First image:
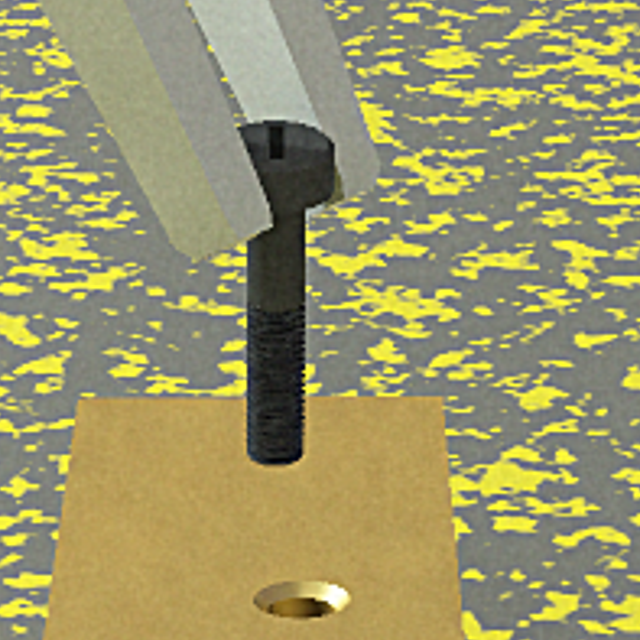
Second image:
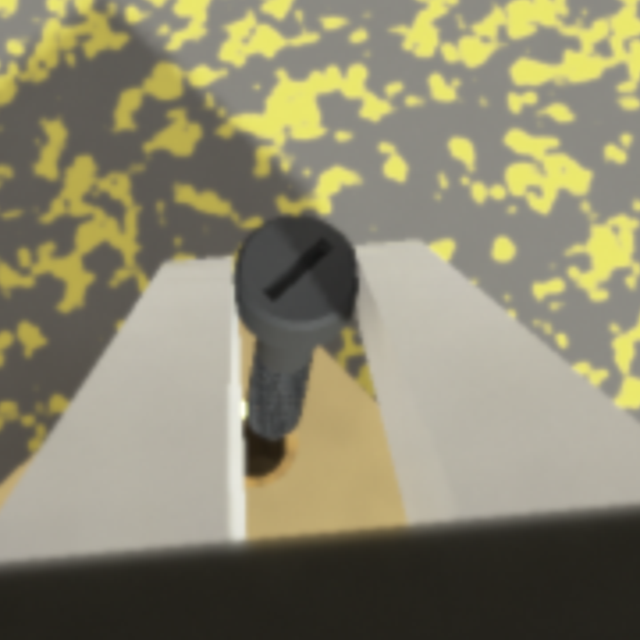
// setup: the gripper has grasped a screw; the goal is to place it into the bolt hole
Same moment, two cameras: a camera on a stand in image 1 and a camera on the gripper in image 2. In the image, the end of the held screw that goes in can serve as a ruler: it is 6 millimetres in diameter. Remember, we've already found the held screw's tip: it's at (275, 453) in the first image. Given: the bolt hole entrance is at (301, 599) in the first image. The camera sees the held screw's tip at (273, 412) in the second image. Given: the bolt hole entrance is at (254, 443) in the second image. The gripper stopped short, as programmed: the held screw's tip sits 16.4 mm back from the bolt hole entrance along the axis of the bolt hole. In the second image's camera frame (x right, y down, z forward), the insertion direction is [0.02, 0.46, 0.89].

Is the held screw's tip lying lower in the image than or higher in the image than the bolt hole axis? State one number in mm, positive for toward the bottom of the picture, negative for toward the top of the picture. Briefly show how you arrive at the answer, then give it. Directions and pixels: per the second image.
Tip at (273, 412), bolt hole at (254, 443)
Gap along the axis ≈ 16.4 mm
Pushed straight in, it lands at (276, 452)
Its miss has a component of 9.1 px toward the bottom of the picture
Scale that way ≈ 8.87 px/mm
Offset = 9.1 / 8.87 = 1.0 mm
So: 1.0
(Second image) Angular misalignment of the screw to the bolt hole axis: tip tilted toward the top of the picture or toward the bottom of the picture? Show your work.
Tip at (273, 412)
30 mm back along its center line: (294, 291)
If it were straight, that would be at (264, 323)
The difference has a component of 33.4 px toward the top of the picture
At about 10.57 px/mm, that's 33.4 / 10.57 = 3.2 mm
Its upper end leans asin(3.2 / 30) = 6° that way, so its tip points toward the bottom of the picture
So: down
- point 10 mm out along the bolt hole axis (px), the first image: (300, 508)
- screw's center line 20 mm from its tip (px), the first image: (275, 276)
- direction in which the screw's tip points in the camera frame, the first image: [-0.01, 0.91, 0.42]
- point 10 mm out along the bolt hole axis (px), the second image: (251, 419)
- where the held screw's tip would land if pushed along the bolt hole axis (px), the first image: (276, 603)
